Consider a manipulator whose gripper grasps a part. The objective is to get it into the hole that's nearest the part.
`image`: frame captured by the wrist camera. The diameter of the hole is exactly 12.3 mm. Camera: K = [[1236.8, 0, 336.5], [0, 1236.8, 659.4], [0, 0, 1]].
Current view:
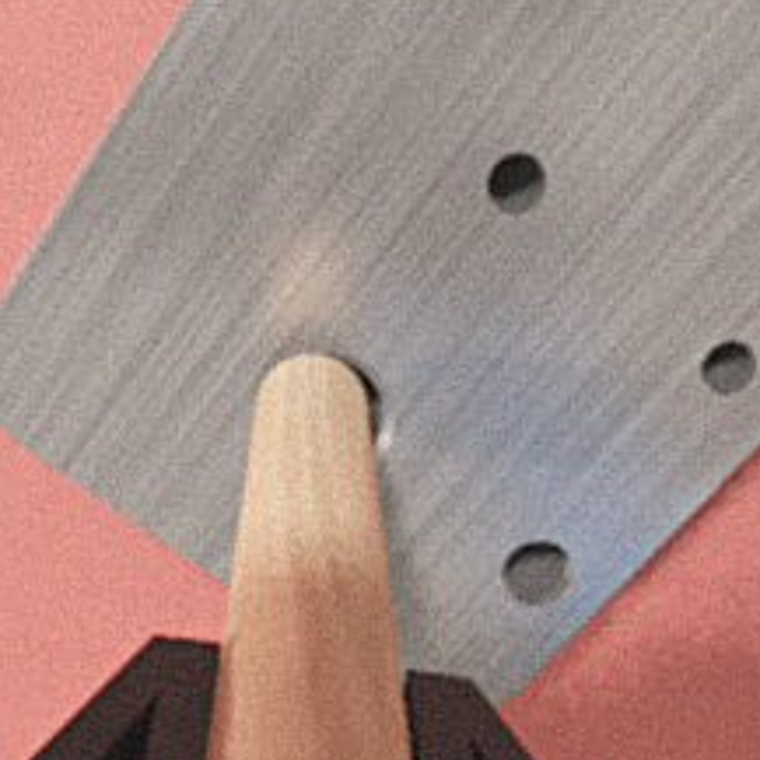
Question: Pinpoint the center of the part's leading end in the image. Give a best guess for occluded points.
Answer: (311, 407)

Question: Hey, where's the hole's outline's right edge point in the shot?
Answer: (385, 418)

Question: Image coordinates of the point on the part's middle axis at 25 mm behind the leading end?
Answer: (311, 491)

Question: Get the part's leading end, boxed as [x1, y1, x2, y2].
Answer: [264, 360, 359, 453]

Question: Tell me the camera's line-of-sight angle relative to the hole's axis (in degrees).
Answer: 18°

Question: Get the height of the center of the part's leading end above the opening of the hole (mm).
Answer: 6.4 mm

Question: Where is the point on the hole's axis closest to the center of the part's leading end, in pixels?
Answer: (330, 437)

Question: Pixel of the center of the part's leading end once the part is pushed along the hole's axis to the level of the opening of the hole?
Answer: (312, 390)

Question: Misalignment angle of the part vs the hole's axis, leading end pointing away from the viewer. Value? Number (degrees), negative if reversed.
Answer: +1

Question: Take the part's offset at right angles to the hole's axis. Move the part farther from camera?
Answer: Yes

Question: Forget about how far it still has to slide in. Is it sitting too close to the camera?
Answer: Yes
